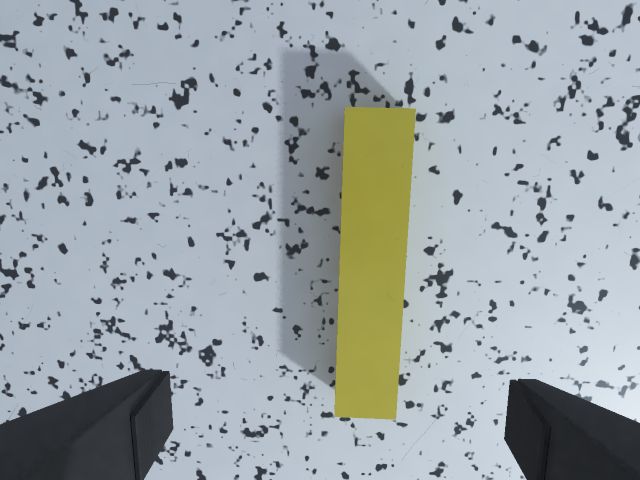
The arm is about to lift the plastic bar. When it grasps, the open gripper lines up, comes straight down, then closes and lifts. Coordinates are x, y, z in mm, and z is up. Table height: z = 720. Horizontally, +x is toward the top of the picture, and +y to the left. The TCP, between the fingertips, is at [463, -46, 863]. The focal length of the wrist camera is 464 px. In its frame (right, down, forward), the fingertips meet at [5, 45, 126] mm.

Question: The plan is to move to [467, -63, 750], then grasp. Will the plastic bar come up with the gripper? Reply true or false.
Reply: false

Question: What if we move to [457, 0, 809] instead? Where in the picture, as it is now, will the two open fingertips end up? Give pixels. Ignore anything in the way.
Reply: [106, 336] and [335, 341]

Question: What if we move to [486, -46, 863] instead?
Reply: [166, 320] and [513, 327]
